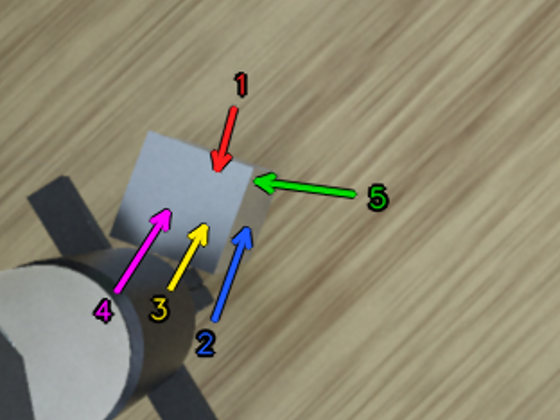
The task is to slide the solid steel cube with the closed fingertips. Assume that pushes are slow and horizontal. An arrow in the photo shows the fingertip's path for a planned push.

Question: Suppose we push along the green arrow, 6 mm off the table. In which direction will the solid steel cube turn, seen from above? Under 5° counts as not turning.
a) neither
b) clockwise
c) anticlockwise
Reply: c
